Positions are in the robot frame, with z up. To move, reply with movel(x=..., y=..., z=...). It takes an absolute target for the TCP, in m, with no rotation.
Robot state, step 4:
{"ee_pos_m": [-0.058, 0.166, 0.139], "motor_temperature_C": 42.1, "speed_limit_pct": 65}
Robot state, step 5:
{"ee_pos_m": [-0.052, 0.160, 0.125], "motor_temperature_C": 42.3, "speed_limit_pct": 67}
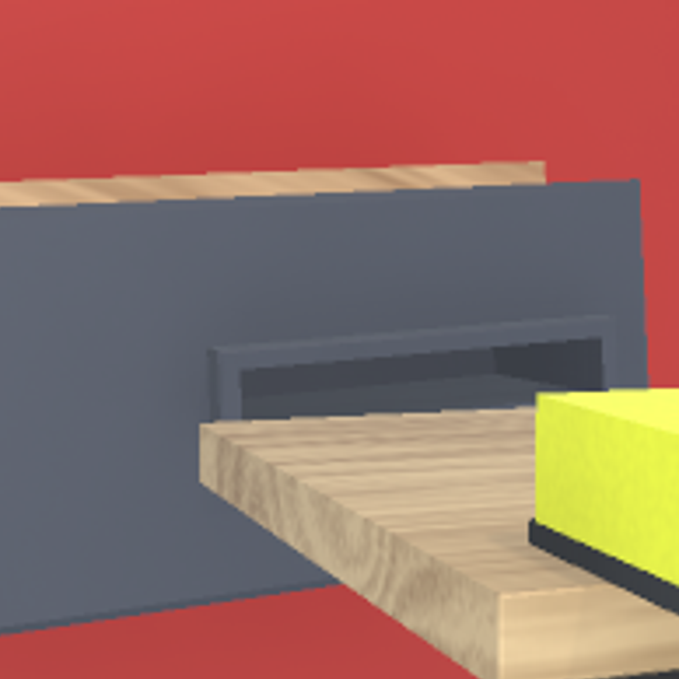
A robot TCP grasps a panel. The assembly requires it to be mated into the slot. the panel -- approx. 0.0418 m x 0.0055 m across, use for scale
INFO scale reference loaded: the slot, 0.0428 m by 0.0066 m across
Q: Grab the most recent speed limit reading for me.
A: 67%
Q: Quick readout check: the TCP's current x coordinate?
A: -0.052 m
